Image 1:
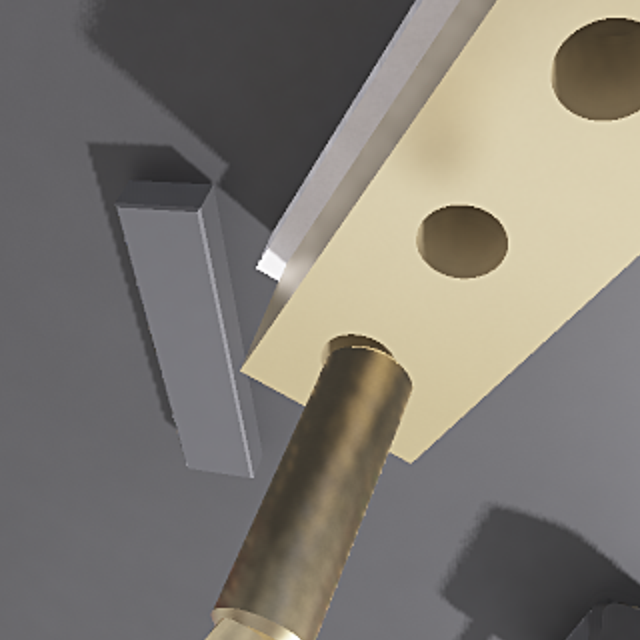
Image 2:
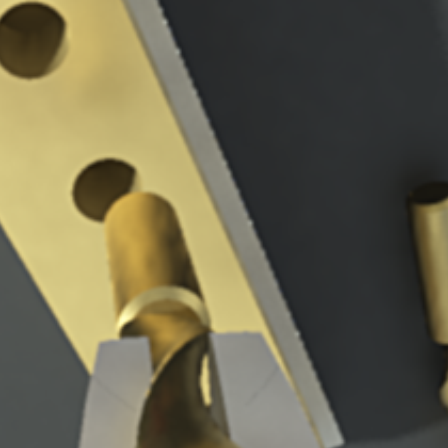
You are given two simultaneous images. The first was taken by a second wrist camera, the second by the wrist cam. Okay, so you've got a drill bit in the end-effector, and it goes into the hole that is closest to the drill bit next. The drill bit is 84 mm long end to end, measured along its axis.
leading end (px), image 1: (371, 370)
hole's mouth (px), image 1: (461, 242)
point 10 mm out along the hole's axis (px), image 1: (449, 289)
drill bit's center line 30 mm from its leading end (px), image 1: (283, 579)
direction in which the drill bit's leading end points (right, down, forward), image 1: [0.39, -0.78, 0.48]
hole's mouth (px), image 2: (107, 191)
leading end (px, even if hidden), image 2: (140, 225)
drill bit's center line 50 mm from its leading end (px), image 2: (175, 380)
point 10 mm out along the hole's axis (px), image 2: (113, 219)
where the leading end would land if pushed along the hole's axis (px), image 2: (123, 152)
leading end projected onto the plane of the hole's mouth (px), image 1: (408, 249)

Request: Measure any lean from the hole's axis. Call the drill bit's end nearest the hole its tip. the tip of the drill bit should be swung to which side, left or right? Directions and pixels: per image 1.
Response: left

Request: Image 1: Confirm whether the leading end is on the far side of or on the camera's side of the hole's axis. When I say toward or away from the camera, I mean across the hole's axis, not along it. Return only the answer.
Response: far side

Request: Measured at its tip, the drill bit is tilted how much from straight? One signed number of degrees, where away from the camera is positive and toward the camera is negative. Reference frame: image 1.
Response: -9.0°

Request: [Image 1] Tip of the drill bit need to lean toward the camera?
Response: No
